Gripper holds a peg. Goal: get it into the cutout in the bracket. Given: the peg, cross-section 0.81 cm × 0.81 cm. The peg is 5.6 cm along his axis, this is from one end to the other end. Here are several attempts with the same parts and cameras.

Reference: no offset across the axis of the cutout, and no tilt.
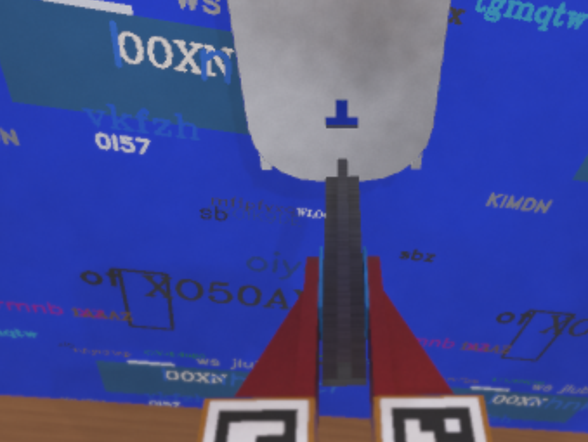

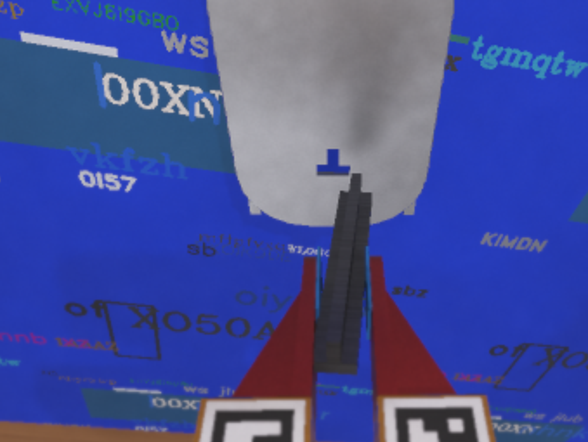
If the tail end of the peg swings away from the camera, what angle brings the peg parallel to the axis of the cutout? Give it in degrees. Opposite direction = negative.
9

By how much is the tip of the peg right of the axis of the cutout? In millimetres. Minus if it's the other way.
5.9

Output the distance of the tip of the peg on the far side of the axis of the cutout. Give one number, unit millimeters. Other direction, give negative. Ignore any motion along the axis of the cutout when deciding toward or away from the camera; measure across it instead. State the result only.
-1.4

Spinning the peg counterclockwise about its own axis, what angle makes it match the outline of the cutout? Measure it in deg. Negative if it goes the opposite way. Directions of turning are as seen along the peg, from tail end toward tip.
-1

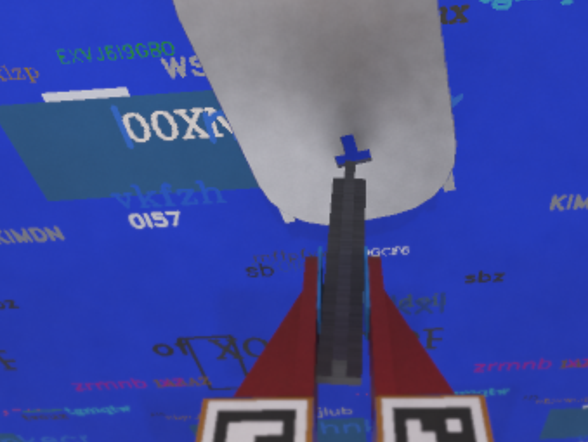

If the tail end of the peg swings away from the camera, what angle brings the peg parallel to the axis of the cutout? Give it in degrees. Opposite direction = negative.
-1

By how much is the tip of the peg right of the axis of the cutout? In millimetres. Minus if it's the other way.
-0.3

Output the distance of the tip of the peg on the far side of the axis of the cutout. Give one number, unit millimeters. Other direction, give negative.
2.7

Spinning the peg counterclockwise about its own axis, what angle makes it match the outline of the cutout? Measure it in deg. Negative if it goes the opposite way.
17

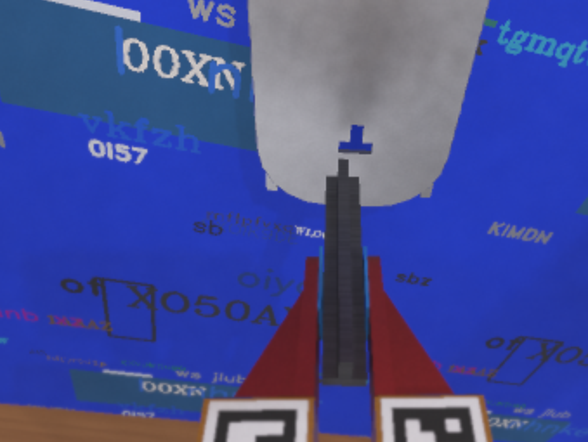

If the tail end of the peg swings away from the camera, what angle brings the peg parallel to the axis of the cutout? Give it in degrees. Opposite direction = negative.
0

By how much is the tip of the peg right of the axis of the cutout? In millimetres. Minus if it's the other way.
-3.6

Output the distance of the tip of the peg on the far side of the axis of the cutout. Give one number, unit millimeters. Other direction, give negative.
-1.5

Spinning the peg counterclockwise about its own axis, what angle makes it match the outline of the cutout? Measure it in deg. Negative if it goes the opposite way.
-1

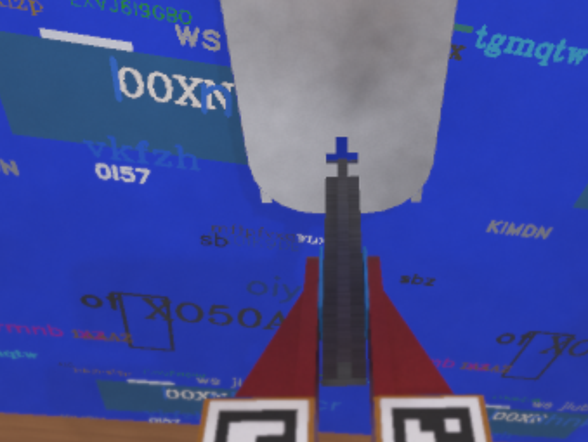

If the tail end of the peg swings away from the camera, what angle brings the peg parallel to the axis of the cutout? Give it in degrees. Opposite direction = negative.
0

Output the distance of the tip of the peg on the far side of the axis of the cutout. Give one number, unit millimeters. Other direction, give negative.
-6.5

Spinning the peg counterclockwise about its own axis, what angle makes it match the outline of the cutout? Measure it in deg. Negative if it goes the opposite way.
0

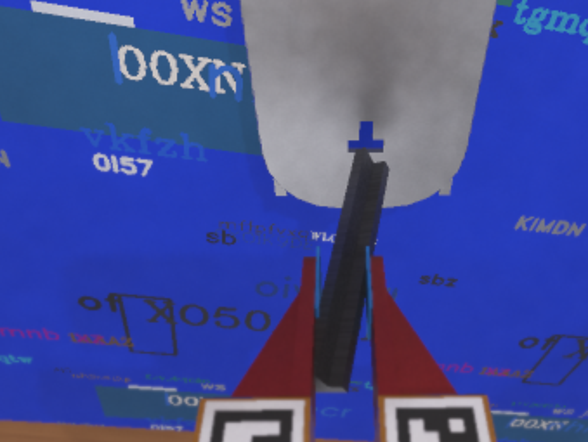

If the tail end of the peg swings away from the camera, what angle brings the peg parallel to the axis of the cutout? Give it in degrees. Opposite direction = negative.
-9

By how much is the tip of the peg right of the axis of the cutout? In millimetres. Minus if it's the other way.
0.0

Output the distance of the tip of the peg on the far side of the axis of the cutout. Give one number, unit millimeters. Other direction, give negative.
0.0

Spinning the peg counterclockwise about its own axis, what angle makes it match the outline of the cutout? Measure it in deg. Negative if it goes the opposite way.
-24
